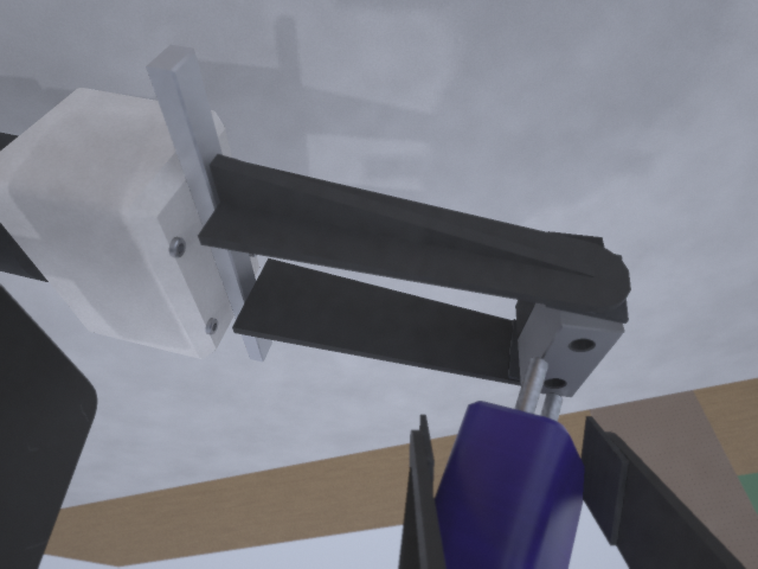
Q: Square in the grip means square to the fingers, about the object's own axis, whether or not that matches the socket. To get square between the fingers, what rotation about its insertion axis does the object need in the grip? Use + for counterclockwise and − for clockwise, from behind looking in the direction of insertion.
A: -29°
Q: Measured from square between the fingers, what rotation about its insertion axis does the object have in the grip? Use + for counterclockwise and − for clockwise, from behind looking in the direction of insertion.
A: 29°
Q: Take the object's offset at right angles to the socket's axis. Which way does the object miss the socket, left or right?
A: left
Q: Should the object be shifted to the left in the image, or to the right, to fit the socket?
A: It should be shifted to the right.
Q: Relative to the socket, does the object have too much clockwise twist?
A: No.
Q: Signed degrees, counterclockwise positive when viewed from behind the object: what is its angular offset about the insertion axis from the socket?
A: +28
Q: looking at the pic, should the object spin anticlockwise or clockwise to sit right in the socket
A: clockwise
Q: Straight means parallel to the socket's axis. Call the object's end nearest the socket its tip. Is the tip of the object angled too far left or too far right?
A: Too far right
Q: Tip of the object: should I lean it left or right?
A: Left.
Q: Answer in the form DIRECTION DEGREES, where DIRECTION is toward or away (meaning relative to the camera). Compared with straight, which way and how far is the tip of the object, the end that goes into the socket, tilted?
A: toward 3
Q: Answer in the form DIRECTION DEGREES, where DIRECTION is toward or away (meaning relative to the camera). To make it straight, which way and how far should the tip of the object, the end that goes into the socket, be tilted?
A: away 3
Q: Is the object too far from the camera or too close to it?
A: Too far from the camera, by 4.7 mm.
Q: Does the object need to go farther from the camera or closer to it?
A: Closer to the camera, by 4.7 mm.
